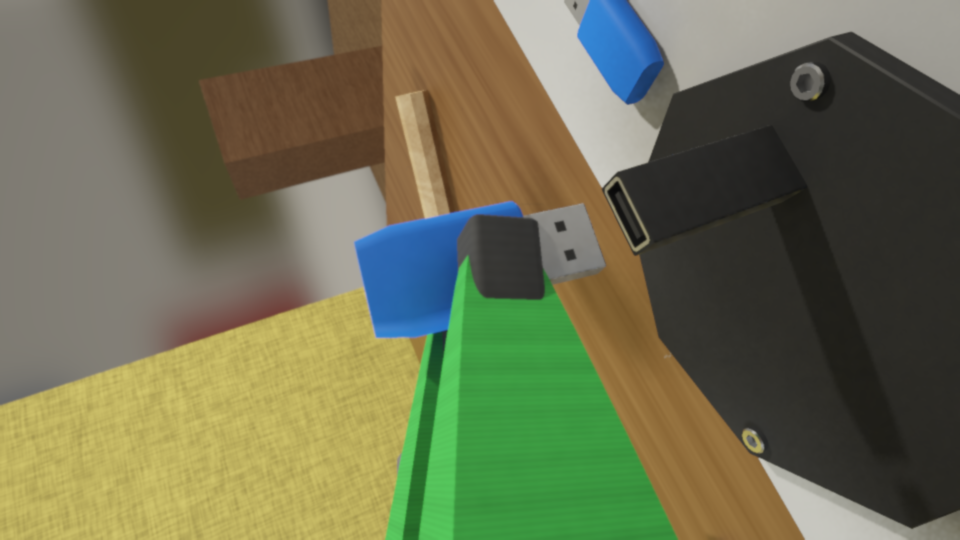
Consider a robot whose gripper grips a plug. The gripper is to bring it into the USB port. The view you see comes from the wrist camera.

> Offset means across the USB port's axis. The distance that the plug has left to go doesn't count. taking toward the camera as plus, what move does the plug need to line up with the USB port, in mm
-3.8 mm

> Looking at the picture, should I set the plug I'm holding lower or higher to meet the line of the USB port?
higher

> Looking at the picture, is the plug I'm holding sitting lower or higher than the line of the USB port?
lower

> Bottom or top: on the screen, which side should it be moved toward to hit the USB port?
top

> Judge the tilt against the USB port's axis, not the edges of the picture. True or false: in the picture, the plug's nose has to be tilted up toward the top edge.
True

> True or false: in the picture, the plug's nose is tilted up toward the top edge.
False

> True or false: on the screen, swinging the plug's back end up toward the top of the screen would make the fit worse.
True

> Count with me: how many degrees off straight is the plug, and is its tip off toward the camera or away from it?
5 degrees, toward the camera.

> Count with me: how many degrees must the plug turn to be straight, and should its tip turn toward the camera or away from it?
5 degrees, away from the camera.

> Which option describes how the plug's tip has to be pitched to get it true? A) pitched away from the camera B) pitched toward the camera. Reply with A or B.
A
